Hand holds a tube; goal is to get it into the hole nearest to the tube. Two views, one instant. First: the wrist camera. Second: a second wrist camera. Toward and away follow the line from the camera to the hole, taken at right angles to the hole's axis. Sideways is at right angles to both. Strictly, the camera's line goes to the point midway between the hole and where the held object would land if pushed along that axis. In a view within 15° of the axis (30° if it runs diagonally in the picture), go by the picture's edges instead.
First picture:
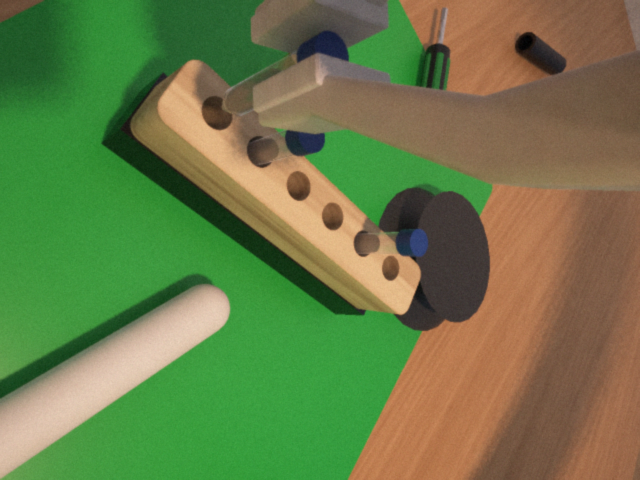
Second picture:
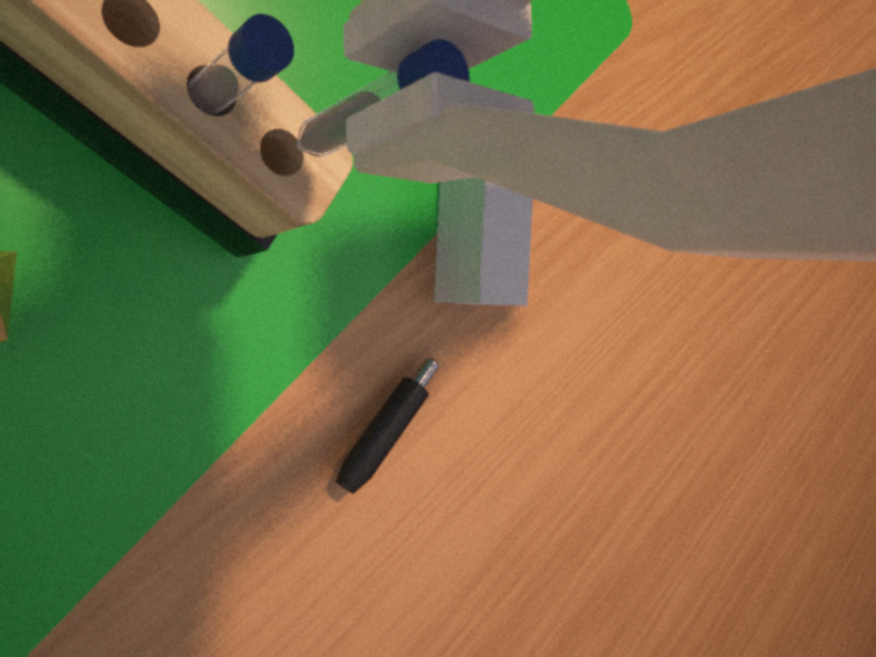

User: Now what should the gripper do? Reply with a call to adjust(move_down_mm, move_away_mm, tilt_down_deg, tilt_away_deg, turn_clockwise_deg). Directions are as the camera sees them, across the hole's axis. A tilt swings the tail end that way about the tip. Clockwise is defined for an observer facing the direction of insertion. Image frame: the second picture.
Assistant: adjust(-0.5, -0.9, 0, 0, 0)
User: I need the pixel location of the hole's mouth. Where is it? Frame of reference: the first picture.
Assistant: [217, 113]
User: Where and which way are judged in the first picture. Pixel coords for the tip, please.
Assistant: [224, 107]
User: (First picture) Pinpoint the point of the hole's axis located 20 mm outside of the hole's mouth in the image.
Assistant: [250, 96]
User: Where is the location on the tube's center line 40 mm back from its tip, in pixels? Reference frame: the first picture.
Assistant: [307, 66]
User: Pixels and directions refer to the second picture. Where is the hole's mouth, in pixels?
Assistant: [282, 152]
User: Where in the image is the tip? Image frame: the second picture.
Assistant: [300, 145]
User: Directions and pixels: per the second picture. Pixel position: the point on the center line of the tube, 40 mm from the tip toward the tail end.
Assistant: [412, 88]
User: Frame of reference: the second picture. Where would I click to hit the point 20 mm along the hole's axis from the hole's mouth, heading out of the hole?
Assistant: [327, 129]
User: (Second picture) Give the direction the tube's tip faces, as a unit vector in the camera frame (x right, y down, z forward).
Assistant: [-0.63, 0.02, 0.78]
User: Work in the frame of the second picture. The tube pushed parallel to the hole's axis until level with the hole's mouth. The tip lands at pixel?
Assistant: [286, 153]
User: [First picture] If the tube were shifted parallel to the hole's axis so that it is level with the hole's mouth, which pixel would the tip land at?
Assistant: [214, 112]
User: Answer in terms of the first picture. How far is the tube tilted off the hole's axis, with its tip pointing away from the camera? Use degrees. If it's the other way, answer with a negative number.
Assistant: 0
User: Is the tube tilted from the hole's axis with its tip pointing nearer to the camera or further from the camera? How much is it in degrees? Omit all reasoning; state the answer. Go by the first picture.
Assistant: 0°
